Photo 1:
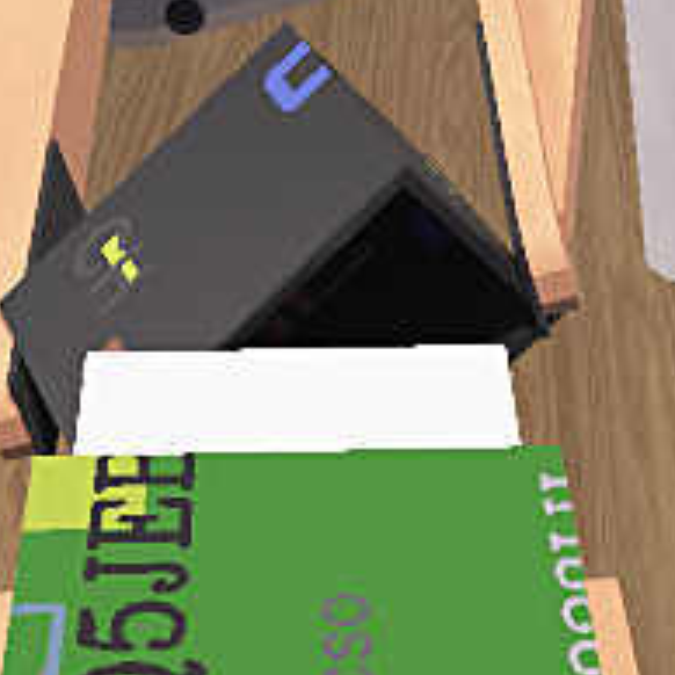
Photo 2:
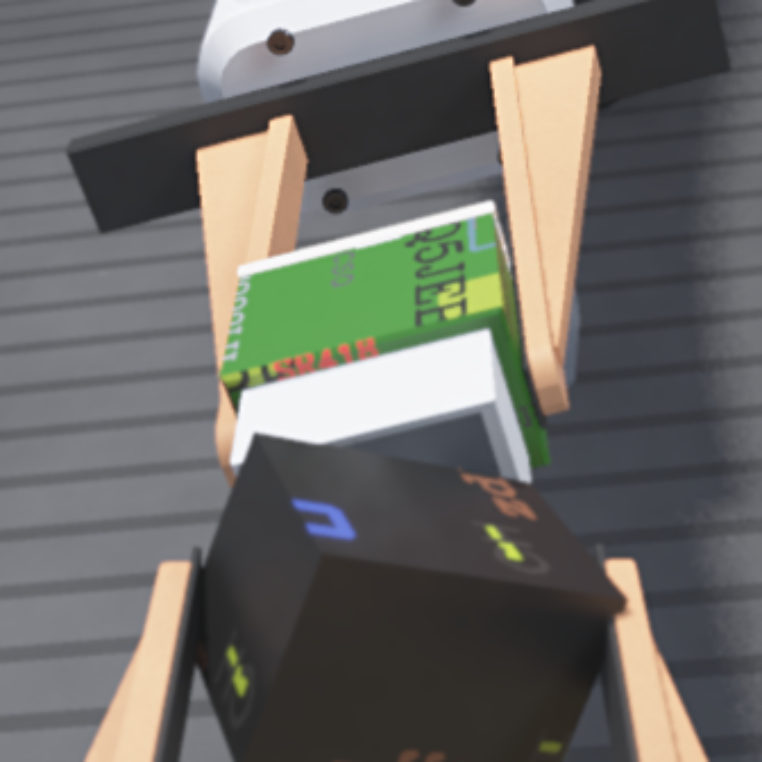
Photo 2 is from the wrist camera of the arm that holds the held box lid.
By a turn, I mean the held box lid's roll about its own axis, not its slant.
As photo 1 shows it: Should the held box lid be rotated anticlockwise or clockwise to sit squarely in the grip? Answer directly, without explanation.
clockwise
